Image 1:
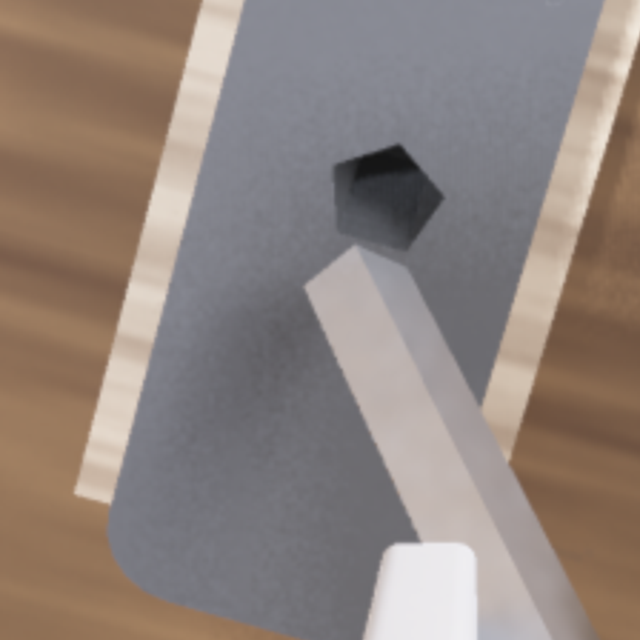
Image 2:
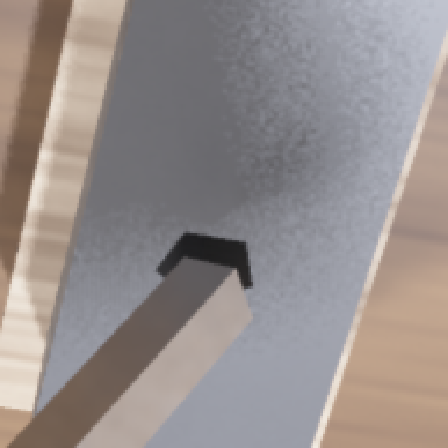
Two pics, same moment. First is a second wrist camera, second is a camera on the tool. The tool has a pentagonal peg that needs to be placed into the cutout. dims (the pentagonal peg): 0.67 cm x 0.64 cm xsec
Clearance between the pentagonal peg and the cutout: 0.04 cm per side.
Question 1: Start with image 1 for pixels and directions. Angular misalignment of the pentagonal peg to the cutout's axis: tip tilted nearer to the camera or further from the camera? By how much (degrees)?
5 degrees nearer
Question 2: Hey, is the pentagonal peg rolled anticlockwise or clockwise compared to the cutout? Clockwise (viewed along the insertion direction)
Anticlockwise
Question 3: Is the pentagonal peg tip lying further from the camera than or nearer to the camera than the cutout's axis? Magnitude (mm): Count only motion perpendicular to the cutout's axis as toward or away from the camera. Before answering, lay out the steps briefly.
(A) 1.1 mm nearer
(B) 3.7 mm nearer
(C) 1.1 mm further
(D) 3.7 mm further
Image 1: tip at [354, 287], cutout at [384, 198]
Image 2: tip at [213, 293], cutout at [207, 267]
Let g be the gap along the axis, d the offset away from image 1's camera, and s the offset to the right in image 1
s ≈ -0.3 mm
In image 1 it looks 5.9 mm out along the axis: 0.4 g + 0.92 d = 5.9
In image 2 it looks 1.8 mm out along the axis: 0.7 g - 0.71 d - 0.08 s = 1.8
Solving: g = 6.3 mm, d = 3.7 mm
=> D
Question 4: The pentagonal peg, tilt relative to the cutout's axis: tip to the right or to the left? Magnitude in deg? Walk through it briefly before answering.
Tip at [354, 287]
30 mm back along its center line: [503, 595]
If it were straight, that would be at [286, 521]
The difference has a component of 231.6 px to the right
At about 18.53 px/mm, that's 231.6 / 18.53 = 12.5 mm
Its back end leans asin(12.5 / 30) = 25° that way, so its tip points to the left
=> 25 degrees left
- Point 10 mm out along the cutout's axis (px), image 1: [366, 261]
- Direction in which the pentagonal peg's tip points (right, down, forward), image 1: [-0.31, -0.44, 0.84]
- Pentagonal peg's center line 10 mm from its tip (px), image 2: [146, 368]
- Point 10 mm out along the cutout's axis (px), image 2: [196, 364]
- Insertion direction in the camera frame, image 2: [-0.06, -0.54, 0.84]
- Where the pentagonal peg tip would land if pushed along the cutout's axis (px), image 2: [220, 233]
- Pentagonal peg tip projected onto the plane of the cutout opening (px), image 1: [365, 246]
